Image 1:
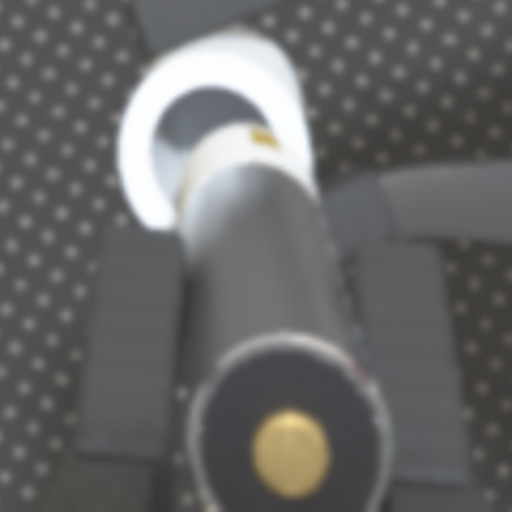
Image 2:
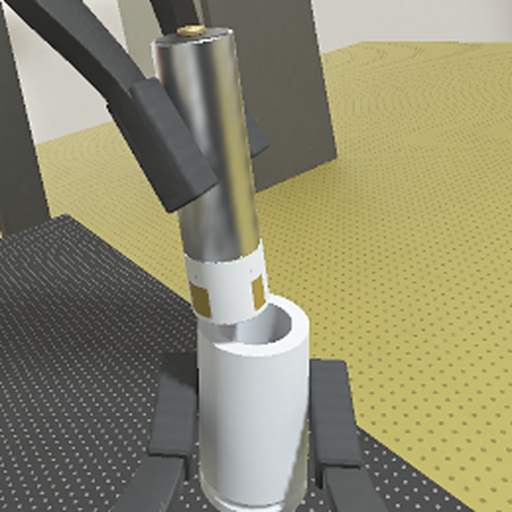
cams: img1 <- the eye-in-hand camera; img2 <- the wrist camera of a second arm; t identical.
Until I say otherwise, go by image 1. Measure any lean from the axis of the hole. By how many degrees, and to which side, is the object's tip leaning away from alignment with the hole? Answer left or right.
4 degrees, left
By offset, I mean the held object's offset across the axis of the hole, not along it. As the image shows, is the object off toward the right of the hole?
Yes
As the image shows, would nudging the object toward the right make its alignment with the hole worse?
Yes
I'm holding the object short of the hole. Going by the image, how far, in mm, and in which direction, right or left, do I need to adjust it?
4 mm, left
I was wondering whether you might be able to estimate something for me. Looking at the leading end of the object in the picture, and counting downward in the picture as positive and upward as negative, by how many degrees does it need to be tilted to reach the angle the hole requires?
+6°
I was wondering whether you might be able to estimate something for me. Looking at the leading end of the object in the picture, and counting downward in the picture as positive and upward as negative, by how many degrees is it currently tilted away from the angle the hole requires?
-6°
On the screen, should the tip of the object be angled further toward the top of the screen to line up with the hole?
No
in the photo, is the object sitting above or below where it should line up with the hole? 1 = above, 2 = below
2
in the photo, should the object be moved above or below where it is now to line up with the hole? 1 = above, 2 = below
1
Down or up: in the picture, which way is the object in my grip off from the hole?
down
